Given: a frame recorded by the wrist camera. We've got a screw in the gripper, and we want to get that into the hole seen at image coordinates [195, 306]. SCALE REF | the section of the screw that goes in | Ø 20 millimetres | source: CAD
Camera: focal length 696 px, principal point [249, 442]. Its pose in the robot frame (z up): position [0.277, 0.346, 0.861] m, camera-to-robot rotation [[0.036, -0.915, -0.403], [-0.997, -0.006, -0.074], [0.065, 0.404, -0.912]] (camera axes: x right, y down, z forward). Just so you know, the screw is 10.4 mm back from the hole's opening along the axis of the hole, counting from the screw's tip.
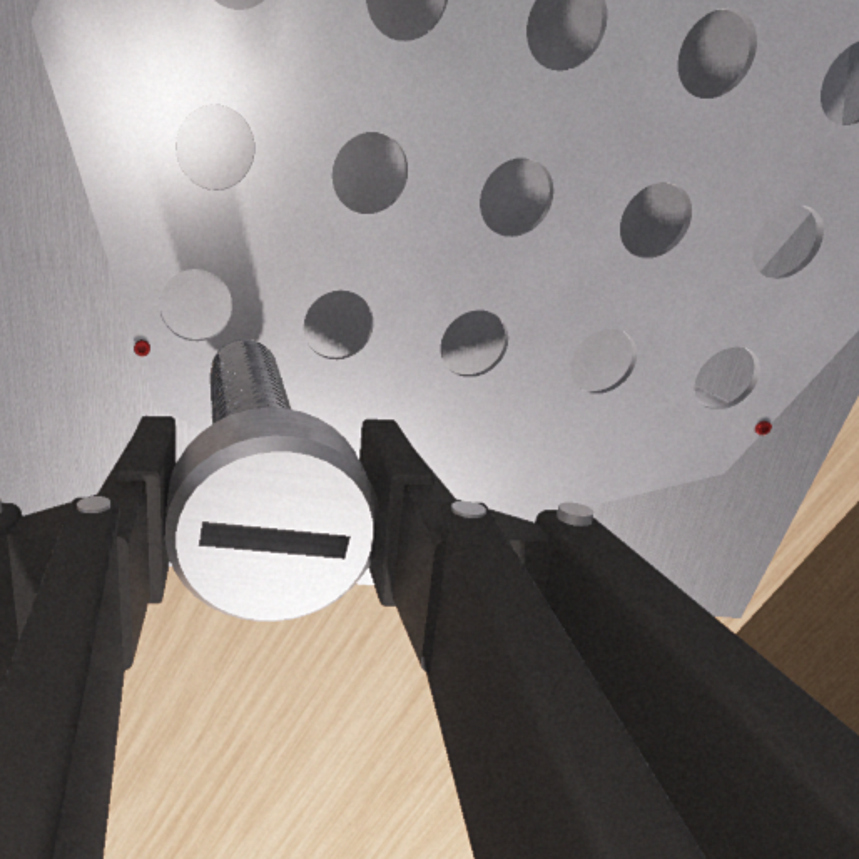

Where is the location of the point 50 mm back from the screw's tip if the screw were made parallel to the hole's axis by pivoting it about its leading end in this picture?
[256, 440]
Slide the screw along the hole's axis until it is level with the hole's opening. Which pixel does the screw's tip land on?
[241, 360]
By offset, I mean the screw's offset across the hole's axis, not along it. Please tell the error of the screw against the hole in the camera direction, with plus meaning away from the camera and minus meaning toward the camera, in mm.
+18 mm
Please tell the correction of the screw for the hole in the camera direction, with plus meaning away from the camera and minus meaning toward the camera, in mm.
-18 mm
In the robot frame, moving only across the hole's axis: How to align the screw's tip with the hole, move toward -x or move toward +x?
+x
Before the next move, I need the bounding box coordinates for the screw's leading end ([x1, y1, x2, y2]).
[212, 340, 274, 399]
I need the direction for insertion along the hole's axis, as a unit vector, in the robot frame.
[0.00, 0.00, -1.00]
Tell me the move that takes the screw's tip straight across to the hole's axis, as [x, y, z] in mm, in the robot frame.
[16.2, 13.9, 0.0]
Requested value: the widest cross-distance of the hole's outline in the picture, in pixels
73 px
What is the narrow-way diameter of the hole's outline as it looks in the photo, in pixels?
71 px
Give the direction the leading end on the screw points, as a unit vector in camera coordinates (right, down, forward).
[-0.07, -0.42, 0.91]
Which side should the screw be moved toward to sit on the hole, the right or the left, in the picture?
left
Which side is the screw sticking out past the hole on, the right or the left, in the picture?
right
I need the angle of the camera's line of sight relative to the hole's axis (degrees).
13 degrees
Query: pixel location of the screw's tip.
[243, 370]
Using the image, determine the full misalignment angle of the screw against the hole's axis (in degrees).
1 degree
